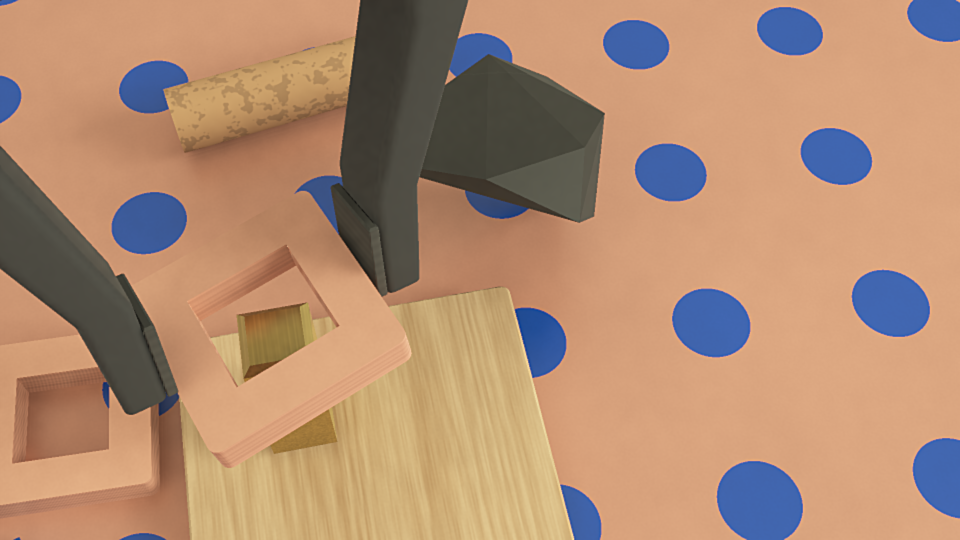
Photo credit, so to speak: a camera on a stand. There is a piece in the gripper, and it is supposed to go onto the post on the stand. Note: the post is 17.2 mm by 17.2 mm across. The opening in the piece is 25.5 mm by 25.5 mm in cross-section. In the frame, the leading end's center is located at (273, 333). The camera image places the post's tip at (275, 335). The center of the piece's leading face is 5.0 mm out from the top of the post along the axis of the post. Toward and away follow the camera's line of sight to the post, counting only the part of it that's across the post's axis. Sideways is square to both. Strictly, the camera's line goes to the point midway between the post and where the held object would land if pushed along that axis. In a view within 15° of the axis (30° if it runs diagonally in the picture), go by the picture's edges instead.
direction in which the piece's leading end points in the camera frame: [0.08, 0.49, 0.87]
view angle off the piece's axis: 30 deg
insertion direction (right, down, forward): [-0.01, 0.51, 0.86]
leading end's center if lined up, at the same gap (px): (271, 325)
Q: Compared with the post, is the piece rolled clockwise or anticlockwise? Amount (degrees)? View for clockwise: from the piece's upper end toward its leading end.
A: 21 deg anticlockwise
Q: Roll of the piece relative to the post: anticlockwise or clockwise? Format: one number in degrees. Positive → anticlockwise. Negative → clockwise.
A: 21
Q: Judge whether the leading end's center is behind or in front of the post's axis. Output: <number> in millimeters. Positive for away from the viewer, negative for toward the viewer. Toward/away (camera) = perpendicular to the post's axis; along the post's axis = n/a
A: -1.9
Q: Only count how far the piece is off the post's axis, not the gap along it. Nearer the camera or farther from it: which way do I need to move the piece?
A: Farther from it.
